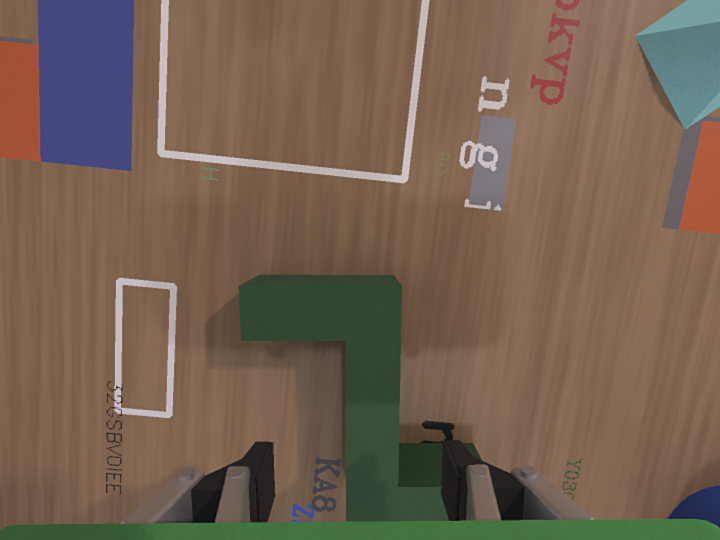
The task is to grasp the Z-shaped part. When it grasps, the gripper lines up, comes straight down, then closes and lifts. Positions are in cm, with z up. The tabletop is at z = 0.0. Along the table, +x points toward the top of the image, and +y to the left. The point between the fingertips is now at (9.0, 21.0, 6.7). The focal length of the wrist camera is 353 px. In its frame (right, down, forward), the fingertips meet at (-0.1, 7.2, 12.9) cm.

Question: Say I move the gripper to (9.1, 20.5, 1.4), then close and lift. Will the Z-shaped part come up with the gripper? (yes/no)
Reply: yes
